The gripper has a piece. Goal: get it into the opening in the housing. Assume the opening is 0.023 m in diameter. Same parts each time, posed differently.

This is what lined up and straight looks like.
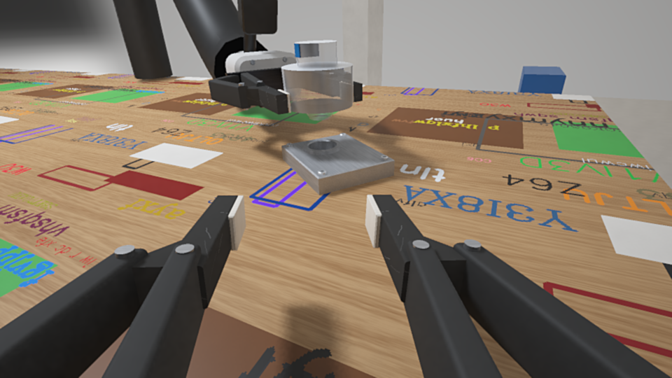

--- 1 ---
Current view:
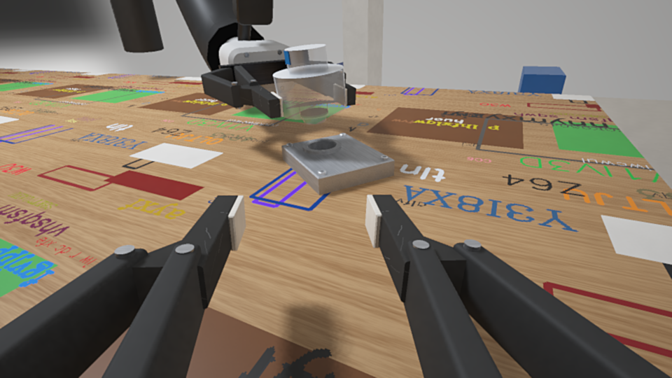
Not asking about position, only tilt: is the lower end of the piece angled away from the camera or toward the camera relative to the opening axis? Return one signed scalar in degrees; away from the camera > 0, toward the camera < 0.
2
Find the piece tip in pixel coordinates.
(315, 121)
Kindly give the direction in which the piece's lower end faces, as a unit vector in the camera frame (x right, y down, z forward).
[0.10, 0.87, 0.48]

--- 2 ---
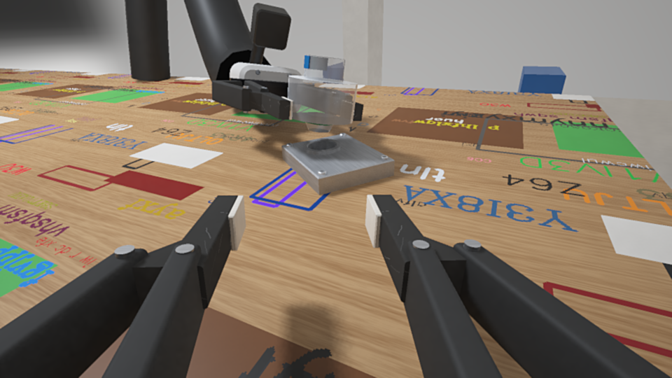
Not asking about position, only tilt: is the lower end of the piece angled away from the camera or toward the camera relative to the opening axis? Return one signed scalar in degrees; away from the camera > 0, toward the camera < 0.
-6
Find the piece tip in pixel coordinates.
(318, 130)
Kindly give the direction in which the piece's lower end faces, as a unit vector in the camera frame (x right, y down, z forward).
[-0.11, 0.93, 0.35]

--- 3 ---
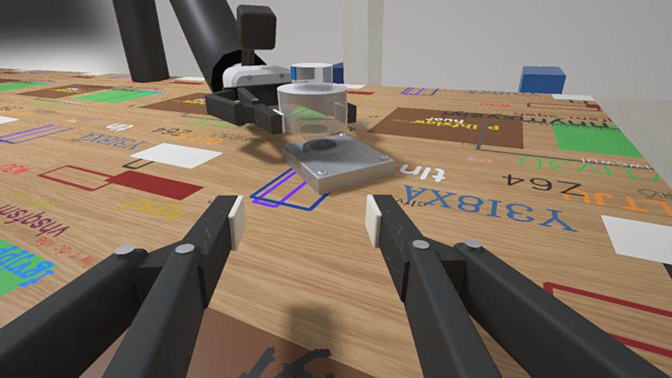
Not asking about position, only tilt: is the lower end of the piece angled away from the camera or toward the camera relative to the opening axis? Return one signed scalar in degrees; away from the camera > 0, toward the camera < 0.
-1
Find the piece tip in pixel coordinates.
(314, 137)
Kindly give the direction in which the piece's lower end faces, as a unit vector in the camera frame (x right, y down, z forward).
[0.00, 0.90, 0.44]

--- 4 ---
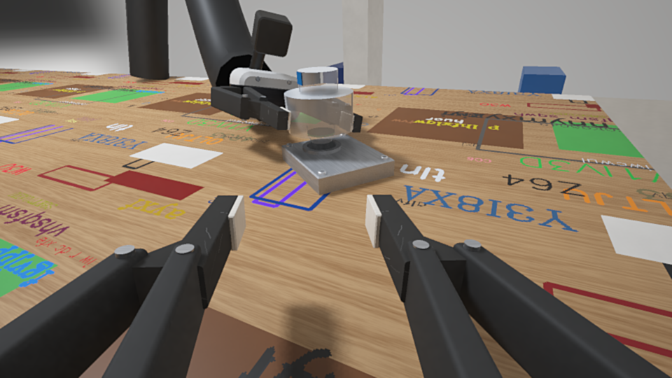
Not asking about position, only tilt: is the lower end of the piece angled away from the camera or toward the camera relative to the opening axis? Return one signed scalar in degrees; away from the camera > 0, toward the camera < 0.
0
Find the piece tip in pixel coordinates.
(321, 140)
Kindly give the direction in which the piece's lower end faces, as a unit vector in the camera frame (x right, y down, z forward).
[0.04, 0.89, 0.45]

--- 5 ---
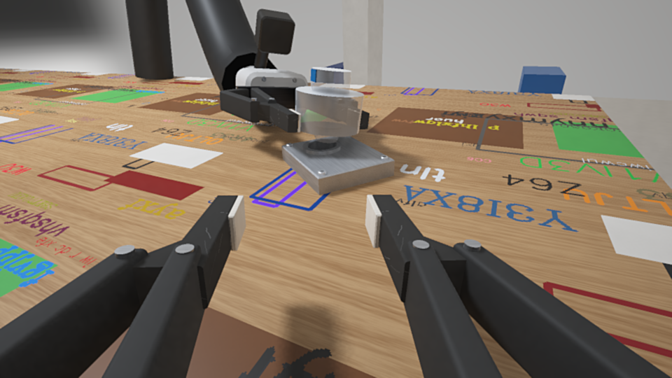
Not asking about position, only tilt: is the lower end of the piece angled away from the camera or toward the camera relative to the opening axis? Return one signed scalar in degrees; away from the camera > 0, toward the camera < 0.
-3
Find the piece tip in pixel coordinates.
(326, 140)
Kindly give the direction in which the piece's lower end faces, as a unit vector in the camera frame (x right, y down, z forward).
[-0.09, 0.91, 0.40]

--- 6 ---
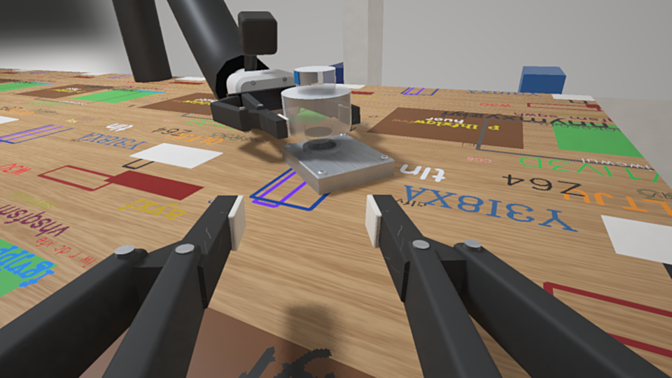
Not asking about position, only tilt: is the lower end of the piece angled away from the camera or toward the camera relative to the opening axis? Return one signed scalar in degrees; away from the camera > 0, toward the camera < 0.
1
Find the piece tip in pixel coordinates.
(318, 140)
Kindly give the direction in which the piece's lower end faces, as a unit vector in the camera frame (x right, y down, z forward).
[0.03, 0.89, 0.46]

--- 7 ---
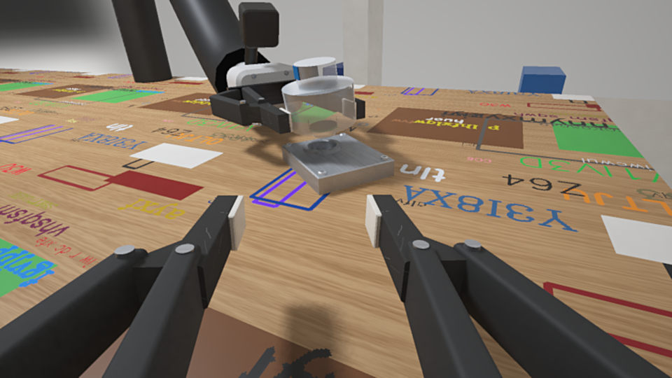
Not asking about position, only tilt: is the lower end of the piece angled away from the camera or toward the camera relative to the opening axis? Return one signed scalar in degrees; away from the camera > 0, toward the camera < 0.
4
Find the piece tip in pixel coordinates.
(324, 134)
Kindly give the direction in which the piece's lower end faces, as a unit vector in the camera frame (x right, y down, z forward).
[0.11, 0.85, 0.52]
